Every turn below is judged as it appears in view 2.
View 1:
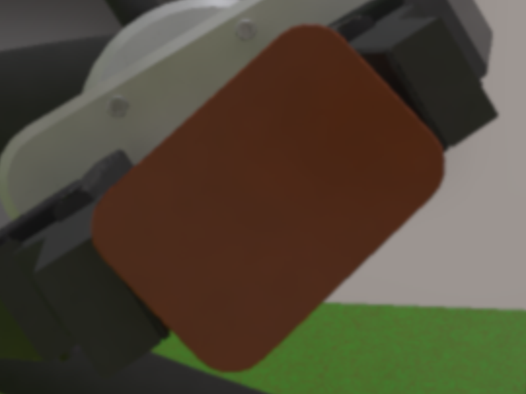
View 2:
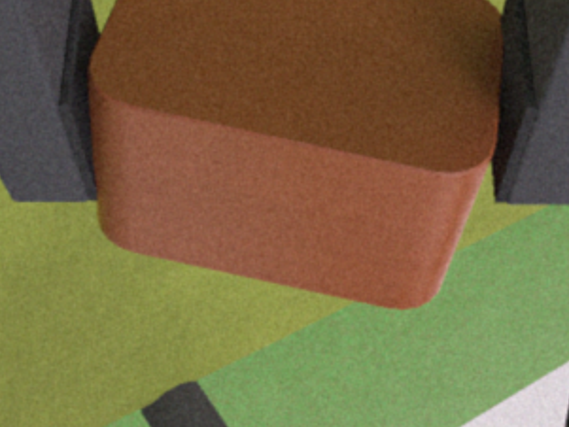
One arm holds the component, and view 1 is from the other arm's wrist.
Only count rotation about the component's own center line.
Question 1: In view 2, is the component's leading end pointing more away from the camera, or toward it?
Away

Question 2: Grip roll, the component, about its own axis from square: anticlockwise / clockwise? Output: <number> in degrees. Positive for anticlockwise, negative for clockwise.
-10
